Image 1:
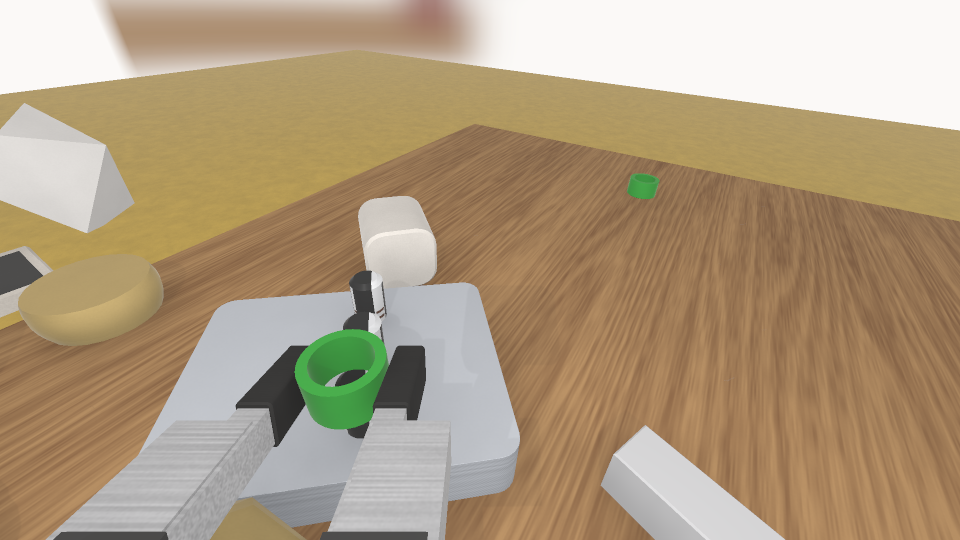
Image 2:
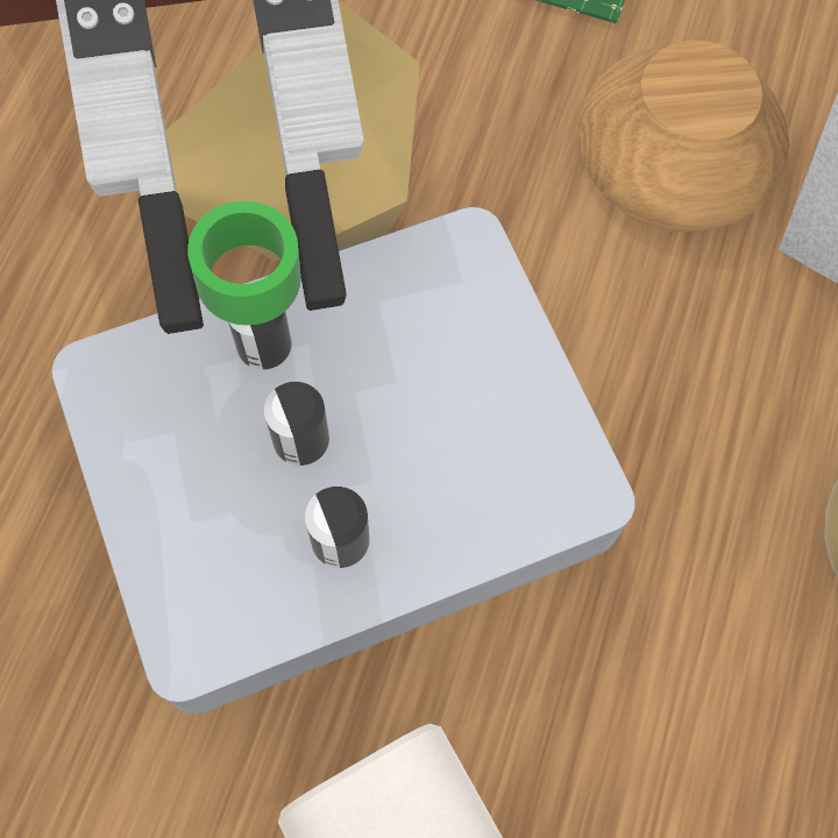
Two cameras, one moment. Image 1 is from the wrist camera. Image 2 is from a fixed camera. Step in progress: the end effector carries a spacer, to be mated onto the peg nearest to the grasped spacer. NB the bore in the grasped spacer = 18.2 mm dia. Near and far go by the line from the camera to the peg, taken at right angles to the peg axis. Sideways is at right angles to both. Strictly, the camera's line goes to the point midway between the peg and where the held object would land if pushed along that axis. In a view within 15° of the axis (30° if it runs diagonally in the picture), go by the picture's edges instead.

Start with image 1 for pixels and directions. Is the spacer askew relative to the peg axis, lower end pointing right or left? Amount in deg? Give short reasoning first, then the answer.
Lower end at (351, 393)
10 mm back along its center line: (344, 370)
If it were straight, that would be at (345, 370)
The difference has a component of 1.2 px left
At about 3.78 px/mm, that's 1.2 / 3.78 = 0.3 mm
Its tail end leans asin(0.3 / 10) = 2° that way, so its lower end points right
Answer: 2° right
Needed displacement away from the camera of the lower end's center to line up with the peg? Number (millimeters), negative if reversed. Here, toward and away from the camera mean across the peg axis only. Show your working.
Image 1: lower end at (351, 393), peg at (356, 379)
Image 2: lower end at (248, 279), peg at (254, 305)
Let g be the gap along the axis, d the offset away from image 1's camera, and s the offset to the right in image 1
s ≈ -2.4 mm
In image 1 it looks -3.5 mm out along the axis: 0.66 g + 0.75 d + 0.01 s = -3.5
In image 2 it looks 6.3 mm out along the axis: 0.47 g - 0.83 d - 0.29 s = 6.3
Solving: g = 1.5 mm, d = -5.9 mm
Answer: +5.9
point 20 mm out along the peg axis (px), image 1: (346, 332)
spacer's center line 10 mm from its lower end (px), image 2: (244, 257)
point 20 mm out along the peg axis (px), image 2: (243, 263)
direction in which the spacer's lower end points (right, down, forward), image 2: [-0.05, 0.37, 0.93]
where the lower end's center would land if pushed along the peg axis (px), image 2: (249, 281)
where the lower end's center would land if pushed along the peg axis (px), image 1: (351, 396)
